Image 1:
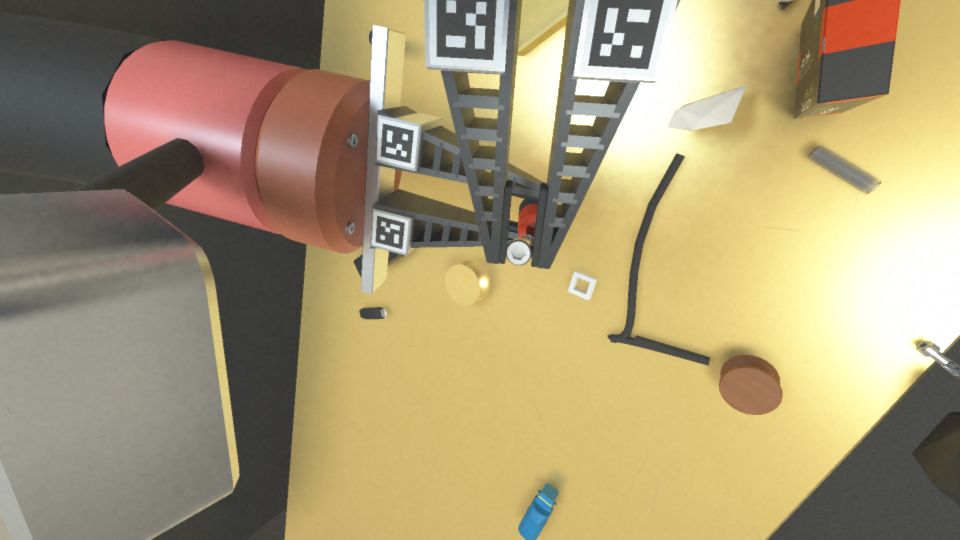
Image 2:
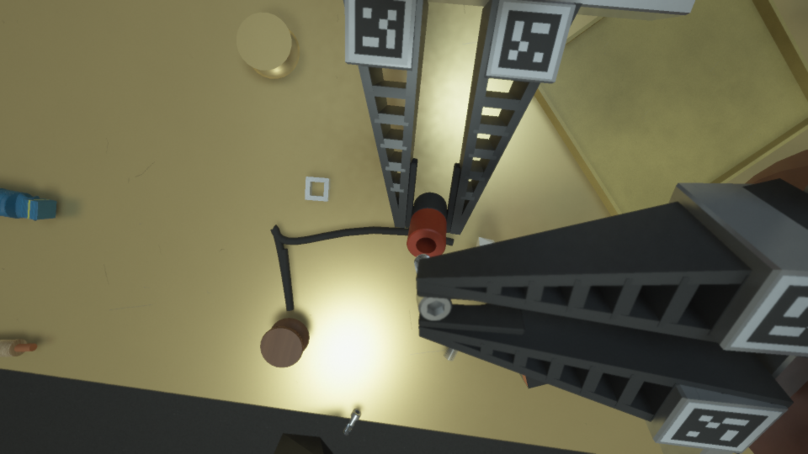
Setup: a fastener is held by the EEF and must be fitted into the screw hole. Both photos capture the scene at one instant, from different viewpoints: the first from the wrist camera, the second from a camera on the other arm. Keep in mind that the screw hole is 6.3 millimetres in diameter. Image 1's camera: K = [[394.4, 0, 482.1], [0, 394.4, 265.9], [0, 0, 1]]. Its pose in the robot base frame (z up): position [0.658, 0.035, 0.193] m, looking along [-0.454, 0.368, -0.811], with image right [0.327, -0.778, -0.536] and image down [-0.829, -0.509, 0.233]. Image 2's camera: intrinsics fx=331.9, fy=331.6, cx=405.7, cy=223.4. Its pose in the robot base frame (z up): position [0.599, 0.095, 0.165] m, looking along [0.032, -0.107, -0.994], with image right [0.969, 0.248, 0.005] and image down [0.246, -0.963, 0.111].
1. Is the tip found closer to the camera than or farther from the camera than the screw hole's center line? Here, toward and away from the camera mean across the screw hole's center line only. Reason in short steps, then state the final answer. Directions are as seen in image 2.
Image 2: tip at (422, 261), screw hole at (426, 245)
Image 1: tip at (527, 241), screw hole at (534, 230)
Let g be the gap along the axis, d the offset away from image 2's camera, and s the offset to the right in image 2
s ≈ -0.5 mm
In image 2 it looks 4.4 mm out along the axis: 0.61 g + 0.79 d = 4.4
In image 1 it looks -2.6 mm across the axis (right is positive): 0.96 d + 0.26 s = -2.6
Solving: g = 10.5 mm, d = -2.6 mm
Answer: closer

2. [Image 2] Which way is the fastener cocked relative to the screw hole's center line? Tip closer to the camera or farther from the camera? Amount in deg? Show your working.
Tip at (422, 261)
20 mm back along its center line: (435, 307)
If it were straight, that would be at (416, 317)
The difference has a component of 10.6 px closer to the camera
At about 3.0 px/mm, that's 10.6 / 3.0 = 3.5 mm
Its back end leans asin(3.5 / 20) = 10° that way, so its tip points farther from the camera
Answer: farther, 10°

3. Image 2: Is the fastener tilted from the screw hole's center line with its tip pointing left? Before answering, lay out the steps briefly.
Tip at (422, 261)
20 mm back along its center line: (435, 307)
If it were straight, that would be at (416, 317)
The difference has a component of 17.8 px right
At about 4.45 px/mm, that's 17.8 / 4.45 = 4.0 mm
Its back end leans asin(4.0 / 20) = 12° that way, so its tip points left
Answer: yes
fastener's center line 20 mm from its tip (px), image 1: (518, 252)
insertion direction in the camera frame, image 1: [0.10, -0.45, 0.89]
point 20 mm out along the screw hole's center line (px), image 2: (421, 292)
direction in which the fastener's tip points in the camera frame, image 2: [-0.10, -0.41, 0.91]
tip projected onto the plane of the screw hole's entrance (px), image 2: (425, 238)
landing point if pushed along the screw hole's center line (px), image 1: (527, 230)
